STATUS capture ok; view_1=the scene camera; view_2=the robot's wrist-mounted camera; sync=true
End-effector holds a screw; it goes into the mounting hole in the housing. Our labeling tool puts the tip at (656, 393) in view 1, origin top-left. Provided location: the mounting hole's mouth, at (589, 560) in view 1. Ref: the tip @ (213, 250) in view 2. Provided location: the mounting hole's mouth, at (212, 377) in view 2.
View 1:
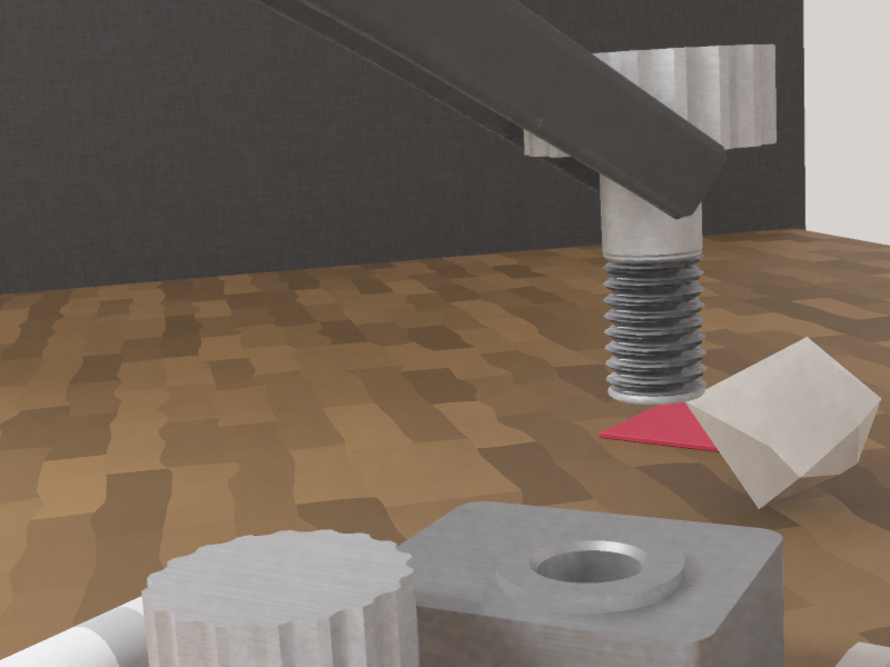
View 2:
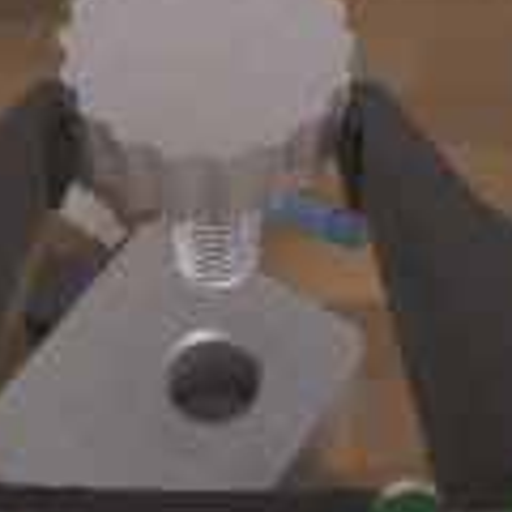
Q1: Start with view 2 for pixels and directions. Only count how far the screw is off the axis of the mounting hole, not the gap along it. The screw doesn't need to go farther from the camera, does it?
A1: No, it doesn't.
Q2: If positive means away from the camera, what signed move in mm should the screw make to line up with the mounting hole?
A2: -14.7 mm
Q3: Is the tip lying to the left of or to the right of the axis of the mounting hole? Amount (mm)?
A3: 1.6 mm right
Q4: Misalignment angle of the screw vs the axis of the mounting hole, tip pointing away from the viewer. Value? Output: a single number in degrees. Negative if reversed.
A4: 0
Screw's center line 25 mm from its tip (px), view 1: (652, 270)
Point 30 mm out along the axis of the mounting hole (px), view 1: (583, 418)
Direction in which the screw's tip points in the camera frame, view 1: [0.06, 0.98, 0.18]
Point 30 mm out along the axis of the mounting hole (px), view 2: (209, 320)
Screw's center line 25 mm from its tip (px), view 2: (210, 184)
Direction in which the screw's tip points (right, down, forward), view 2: [0.00, 0.65, 0.76]
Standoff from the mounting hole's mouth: 33.9 mm
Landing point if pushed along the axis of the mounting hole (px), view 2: (216, 321)
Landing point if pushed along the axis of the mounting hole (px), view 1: (661, 555)
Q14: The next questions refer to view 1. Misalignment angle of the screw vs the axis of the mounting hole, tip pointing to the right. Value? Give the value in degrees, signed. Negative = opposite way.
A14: 0
